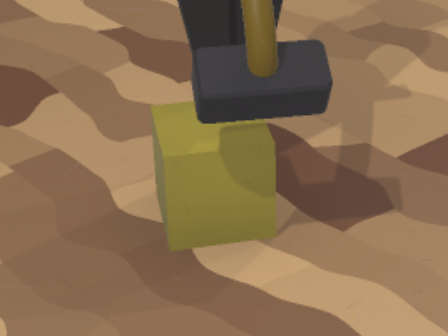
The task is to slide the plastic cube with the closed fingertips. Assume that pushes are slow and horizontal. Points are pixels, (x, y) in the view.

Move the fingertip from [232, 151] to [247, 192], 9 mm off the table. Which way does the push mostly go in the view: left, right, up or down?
down

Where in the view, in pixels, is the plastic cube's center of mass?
[212, 170]

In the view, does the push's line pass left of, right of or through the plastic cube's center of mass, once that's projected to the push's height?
Right of it

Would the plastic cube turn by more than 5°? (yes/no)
yes
